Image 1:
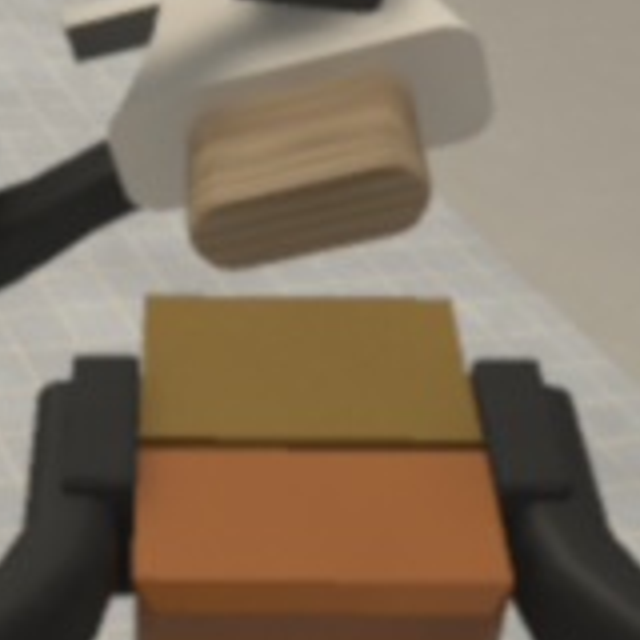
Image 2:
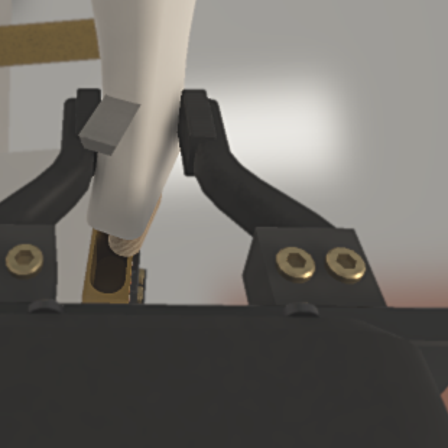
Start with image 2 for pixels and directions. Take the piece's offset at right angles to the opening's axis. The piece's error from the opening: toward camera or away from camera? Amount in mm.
Away from camera, 2 mm.
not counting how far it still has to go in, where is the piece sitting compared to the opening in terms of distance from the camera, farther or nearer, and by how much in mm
farther, 2 mm
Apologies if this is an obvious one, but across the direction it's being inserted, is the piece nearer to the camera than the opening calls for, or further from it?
further
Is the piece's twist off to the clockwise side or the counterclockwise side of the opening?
clockwise
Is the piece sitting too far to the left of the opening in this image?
No
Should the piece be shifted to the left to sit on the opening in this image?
Yes
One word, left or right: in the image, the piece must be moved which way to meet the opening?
left
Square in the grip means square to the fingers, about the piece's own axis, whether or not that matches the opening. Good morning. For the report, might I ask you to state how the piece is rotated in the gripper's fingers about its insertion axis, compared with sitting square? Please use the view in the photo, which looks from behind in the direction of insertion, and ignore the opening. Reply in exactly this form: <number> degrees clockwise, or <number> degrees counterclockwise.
23 degrees clockwise
